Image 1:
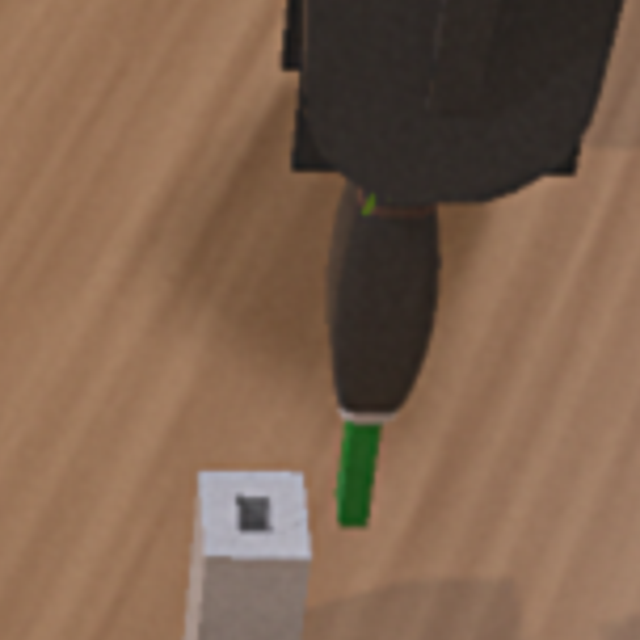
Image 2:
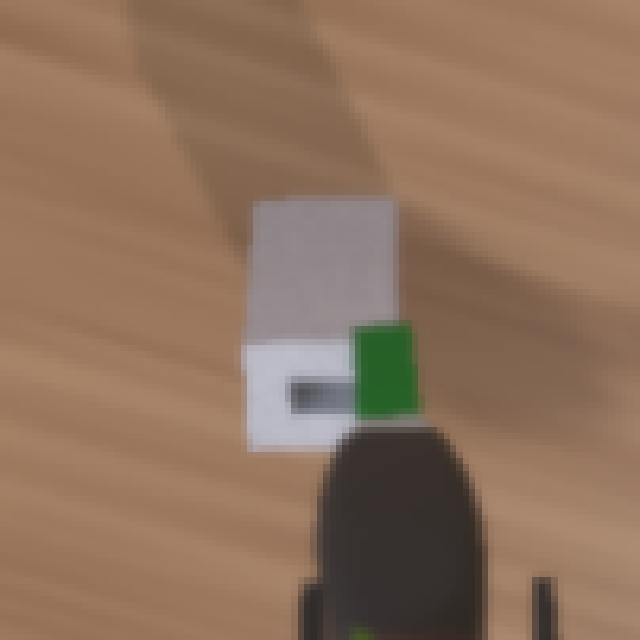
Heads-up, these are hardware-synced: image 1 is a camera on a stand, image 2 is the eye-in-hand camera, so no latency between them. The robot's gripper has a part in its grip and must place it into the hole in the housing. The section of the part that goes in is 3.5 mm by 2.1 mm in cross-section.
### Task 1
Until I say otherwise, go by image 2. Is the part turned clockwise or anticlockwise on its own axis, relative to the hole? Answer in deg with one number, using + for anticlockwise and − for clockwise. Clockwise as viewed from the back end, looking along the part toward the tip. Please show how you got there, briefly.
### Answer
Across its tip, its midline runs from [351, 340] to [412, 337]
Matched to the hole, that would run from [351, 340] to [412, 337]
So it's rolled about 0°
Final answer: 0
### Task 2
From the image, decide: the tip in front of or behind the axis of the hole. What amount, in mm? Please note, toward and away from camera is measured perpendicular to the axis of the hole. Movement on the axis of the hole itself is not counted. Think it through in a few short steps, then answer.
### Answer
Image 2: tip at [382, 338], hole at [322, 396]
Image 1: tip at [351, 511], hole at [254, 514]
Let g be the gap along the axis, d the offset away from image 2's camera, and s the offset to the right in image 2
s ≈ 3.5 mm
In image 2 it looks -3.4 mm out along the axis: 0.55 g + 0.84 d - 0.01 s = -3.4
In image 1 it looks 0.9 mm out along the axis: 0.73 g - 0.06 d - 0.68 s = 0.9
Solving: g = 4.0 mm, d = -6.6 mm
Final answer: in front, 6.6 mm
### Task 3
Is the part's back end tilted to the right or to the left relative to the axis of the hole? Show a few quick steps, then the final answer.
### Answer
Tip at [382, 338]
20 mm back along its center line: [398, 540]
If it were straight, that would be at [381, 540]
The difference has a component of 16.9 px to the right
At about 19.12 px/mm, that's 16.9 / 19.12 = 0.9 mm
Its back end leans asin(0.9 / 20) = 3° that way, so its tip points to the left
Final answer: right
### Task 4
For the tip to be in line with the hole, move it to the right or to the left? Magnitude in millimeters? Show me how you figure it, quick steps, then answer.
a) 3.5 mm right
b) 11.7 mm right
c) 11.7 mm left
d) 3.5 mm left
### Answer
Tip at [382, 338], hole at [322, 396]
Gap along the axis ≈ 3.9 mm
Pushed straight in, it lands at [382, 304]
Its miss has a component of 58.5 px to the right
Scale that way ≈ 16.73 px/mm
Offset = 58.5 / 16.73 = 3.5 mm
Final answer: d
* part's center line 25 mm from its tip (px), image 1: [386, 253]
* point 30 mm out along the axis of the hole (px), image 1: [288, 193]
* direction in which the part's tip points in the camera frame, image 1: [-0.02, 0.69, 0.73]
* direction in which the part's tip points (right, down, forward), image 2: [-0.06, -0.43, 0.90]
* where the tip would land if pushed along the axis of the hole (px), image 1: [346, 551]
